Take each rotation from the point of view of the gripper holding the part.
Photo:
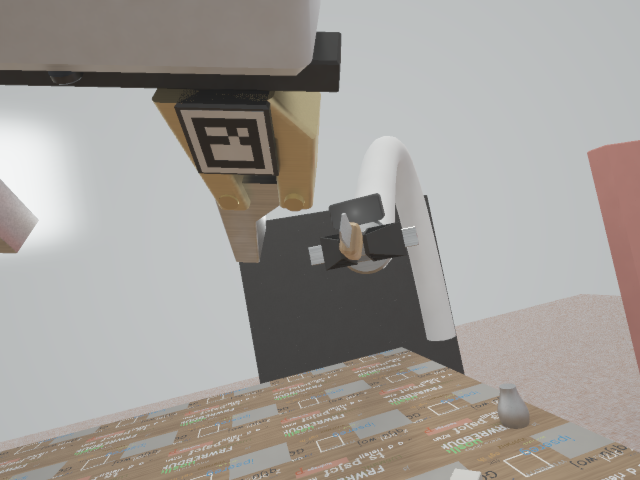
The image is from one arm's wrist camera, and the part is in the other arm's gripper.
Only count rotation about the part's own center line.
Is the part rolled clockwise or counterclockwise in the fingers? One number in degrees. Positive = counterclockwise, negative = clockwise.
18
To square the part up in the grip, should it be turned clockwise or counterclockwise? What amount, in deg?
Clockwise, 18°
